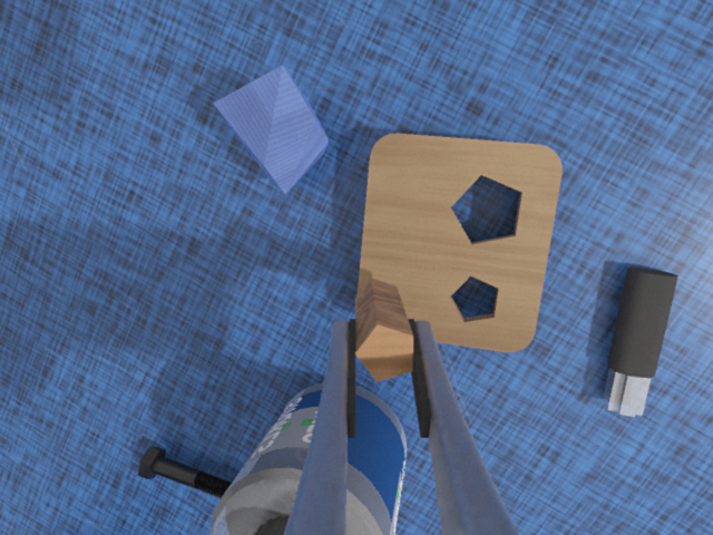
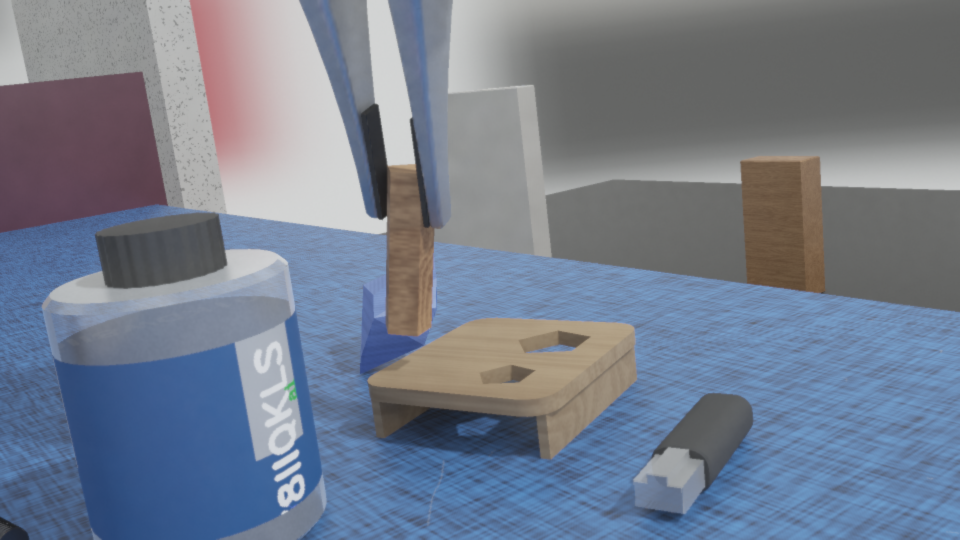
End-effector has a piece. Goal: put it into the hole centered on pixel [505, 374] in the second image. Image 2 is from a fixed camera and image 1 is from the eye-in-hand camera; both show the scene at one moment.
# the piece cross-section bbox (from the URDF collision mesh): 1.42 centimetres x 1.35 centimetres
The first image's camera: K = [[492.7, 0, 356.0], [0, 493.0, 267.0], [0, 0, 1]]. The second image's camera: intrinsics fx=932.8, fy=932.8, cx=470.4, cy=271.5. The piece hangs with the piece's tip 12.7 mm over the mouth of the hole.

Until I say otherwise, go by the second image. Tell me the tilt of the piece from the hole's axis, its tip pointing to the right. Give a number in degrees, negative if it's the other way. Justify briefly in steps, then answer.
Tip at x=406, y=328
30 mm back along its center line: x=408, y=231
If it were straight, that would be at x=393, y=230
The difference has a component of 15.7 px to the right
At about 3.42 px/mm, that's 15.7 / 3.42 = 4.6 mm
Its tail end leans asin(4.6 / 30) = 9° that way, so its tip points to the left
So: -9

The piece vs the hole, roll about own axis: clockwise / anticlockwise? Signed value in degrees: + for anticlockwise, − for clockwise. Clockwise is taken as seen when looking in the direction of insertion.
5

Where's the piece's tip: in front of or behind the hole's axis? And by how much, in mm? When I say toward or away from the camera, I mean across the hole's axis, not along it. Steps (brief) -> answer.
The second image: tip at x=406, y=328, hole at x=505, y=374
The first image: tip at x=378, y=298, hole at x=475, y=300
Let g be the gap along the axis, d the offset away from the second image's camera, and s the offset to the right in the second image
s ≈ -27.0 mm
In the second image it looks 17.2 mm out along the axis: 0.95 g + 0.32 d + 0.02 s = 17.2
In the first image it looks -6.1 mm out along the axis: 0.25 g - 0.93 d - 0.26 s = -6.1
Solving: g = 12.8 mm, d = 17.5 mm
So: Behind, 17.5 mm

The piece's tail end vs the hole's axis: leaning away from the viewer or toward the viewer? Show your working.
Tip at x=406, y=328
30 mm back along its center line: x=408, y=231
If it were straight, that would be at x=393, y=230
The difference has a component of 1.7 px toward the viewer
At about 0.56 px/mm, that's 1.7 / 0.56 = 3.0 mm
Its tail end leans asin(3.0 / 30) = 6° that way, so its tip points away from the viewer
So: Toward
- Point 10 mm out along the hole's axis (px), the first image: x=476, y=307
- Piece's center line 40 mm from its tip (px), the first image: x=385, y=340
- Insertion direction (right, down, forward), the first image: [0.18, -0.18, 0.97]
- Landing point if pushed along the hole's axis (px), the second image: x=412, y=368
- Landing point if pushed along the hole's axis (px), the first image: x=383, y=290

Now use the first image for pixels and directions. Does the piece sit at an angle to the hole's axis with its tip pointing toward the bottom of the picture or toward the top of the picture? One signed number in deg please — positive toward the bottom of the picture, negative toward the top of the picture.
-1
